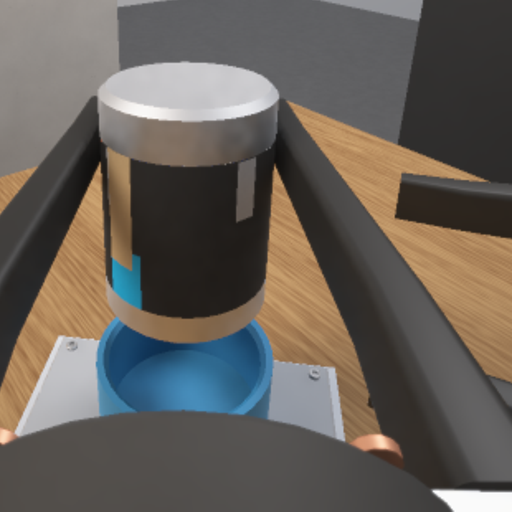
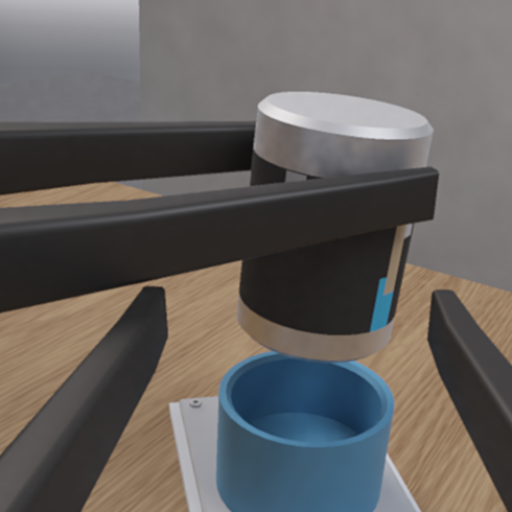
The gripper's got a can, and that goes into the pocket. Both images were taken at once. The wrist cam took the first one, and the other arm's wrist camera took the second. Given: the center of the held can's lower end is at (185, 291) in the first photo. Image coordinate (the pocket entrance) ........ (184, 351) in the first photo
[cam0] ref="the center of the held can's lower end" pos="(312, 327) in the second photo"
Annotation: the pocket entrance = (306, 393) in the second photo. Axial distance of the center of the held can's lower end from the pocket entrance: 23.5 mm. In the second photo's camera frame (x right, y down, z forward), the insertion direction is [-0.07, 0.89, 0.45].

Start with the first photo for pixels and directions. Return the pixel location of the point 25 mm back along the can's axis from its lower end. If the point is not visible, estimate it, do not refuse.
(186, 217)

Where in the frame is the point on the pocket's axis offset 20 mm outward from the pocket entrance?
(185, 301)

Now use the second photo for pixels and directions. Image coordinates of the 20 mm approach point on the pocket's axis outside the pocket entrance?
(312, 337)

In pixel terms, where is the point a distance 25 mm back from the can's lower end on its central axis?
(324, 249)

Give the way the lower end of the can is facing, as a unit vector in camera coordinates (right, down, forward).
[-0.12, 0.89, 0.43]

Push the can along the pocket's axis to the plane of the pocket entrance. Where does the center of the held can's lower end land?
(306, 393)

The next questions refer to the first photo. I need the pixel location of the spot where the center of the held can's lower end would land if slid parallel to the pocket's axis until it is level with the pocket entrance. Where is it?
(184, 351)

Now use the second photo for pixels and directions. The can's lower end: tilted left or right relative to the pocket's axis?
left

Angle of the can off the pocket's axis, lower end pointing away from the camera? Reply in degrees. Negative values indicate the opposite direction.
-1

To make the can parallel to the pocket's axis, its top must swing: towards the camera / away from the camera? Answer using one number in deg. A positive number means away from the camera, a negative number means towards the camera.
-1
